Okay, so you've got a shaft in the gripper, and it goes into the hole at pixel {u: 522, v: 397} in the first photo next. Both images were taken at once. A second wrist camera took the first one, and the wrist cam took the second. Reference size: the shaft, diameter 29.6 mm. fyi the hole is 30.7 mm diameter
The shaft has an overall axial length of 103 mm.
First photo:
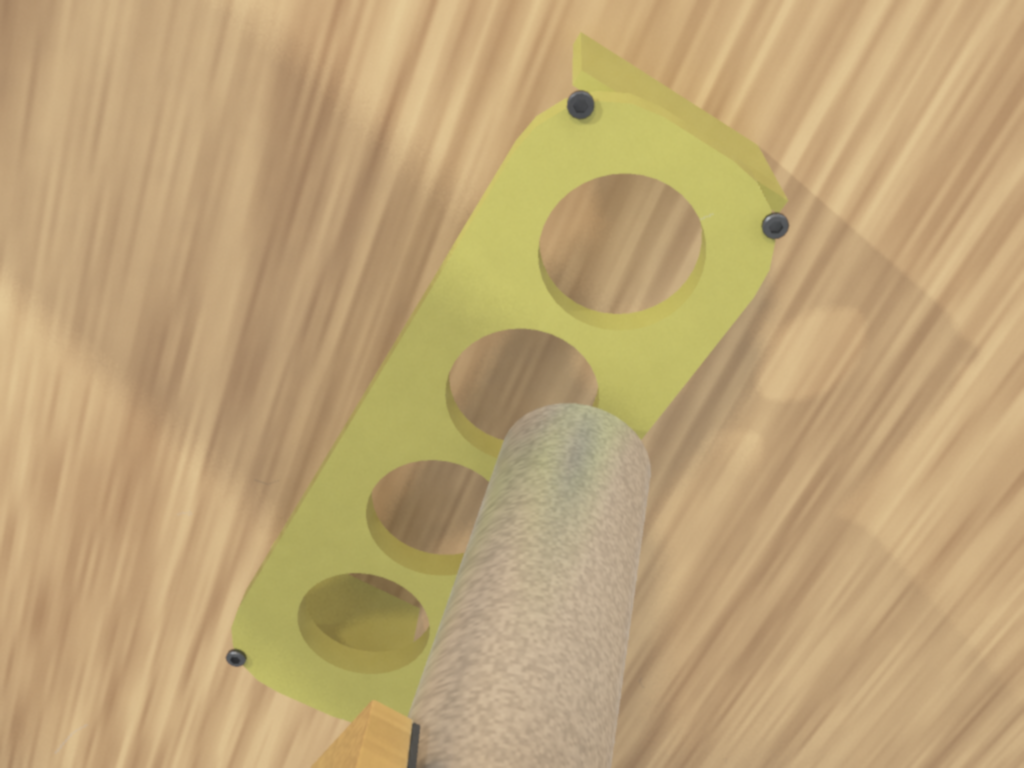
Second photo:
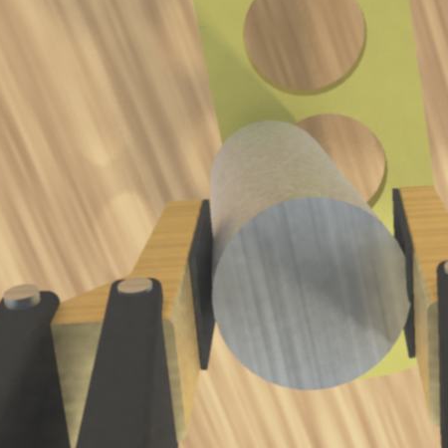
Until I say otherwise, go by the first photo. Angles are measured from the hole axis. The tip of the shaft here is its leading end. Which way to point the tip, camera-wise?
Away from the camera.
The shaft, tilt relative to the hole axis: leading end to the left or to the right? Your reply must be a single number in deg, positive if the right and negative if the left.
8
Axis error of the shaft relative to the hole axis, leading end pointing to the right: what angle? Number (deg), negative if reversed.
8
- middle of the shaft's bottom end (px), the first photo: x=574, y=466
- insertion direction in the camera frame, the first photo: [0.05, -0.50, 0.87]
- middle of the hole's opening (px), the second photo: x=328, y=171
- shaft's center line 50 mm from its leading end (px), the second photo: x=285, y=221
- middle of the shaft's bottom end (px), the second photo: x=270, y=179
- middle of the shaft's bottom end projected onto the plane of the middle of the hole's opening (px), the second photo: x=270, y=169
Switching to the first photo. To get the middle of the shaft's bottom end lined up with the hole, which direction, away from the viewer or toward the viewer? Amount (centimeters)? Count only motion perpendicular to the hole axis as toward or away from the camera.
toward, 1.0 cm
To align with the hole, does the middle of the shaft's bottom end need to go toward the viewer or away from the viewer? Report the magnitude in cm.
toward, 1.0 cm
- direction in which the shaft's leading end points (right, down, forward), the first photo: [0.19, -0.54, 0.82]
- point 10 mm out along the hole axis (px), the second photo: x=330, y=183
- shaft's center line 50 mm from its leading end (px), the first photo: x=528, y=657
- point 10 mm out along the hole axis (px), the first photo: x=519, y=423
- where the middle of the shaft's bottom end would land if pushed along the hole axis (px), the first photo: x=574, y=442
